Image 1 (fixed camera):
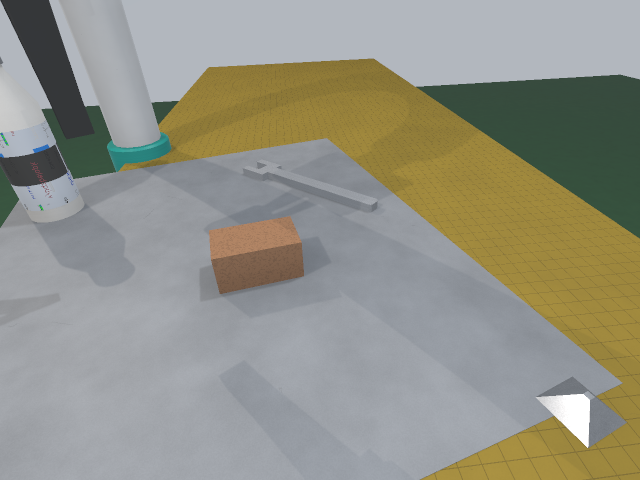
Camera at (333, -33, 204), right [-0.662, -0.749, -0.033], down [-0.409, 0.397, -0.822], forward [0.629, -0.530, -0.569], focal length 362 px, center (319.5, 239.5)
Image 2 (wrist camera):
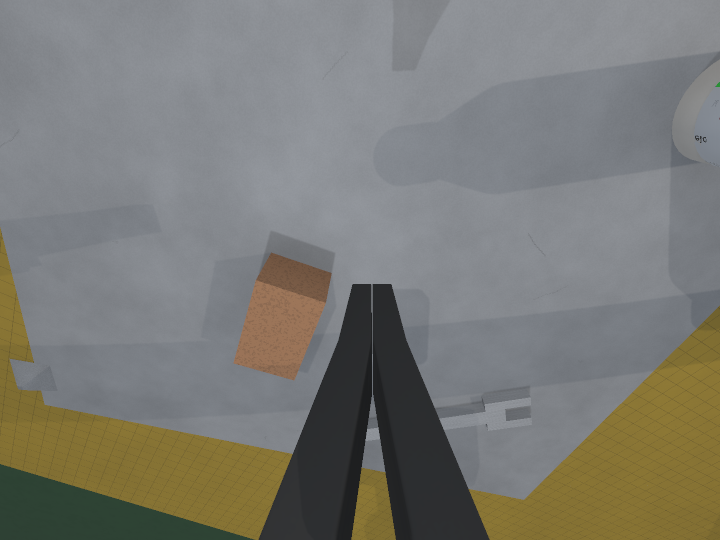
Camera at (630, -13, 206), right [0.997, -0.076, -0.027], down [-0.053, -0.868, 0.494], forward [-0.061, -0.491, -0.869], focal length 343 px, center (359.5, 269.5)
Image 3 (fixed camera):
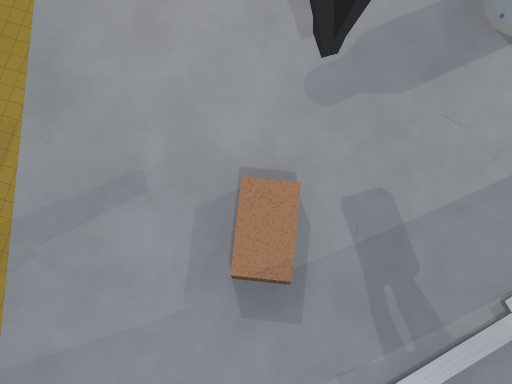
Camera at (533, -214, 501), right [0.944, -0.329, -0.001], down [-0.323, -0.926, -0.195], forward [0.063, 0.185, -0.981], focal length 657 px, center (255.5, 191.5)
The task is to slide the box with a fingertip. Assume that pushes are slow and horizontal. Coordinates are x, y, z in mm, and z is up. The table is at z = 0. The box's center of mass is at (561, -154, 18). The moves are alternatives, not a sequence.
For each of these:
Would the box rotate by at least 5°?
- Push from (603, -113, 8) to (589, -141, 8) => Yes
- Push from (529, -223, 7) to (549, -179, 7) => No
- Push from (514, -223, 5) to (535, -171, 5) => Yes
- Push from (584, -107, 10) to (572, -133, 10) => No
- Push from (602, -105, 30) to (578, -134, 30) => No
